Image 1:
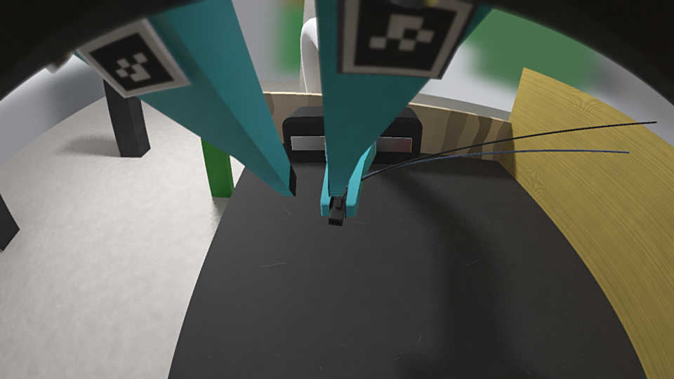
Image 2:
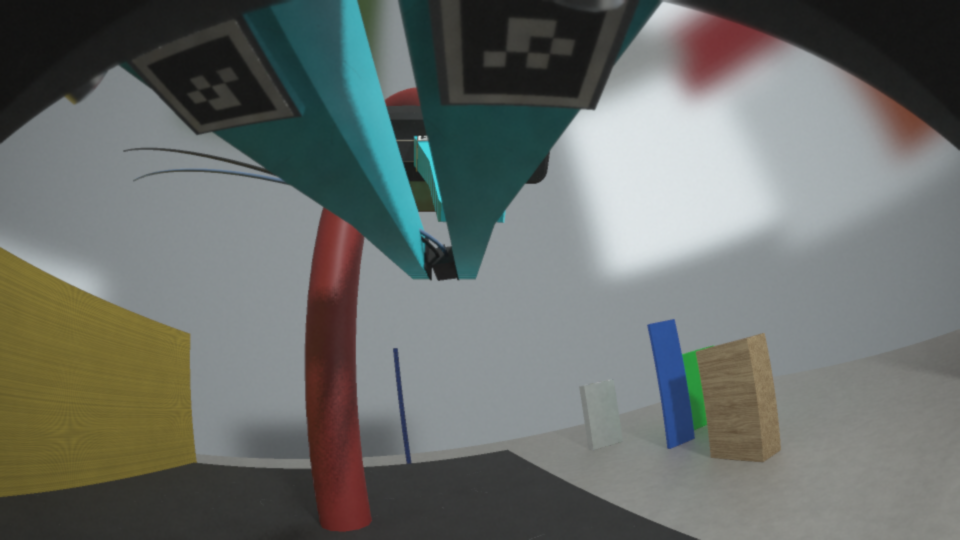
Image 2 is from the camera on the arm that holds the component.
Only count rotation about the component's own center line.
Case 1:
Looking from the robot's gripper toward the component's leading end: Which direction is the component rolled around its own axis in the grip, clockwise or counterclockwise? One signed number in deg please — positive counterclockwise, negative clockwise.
7.6
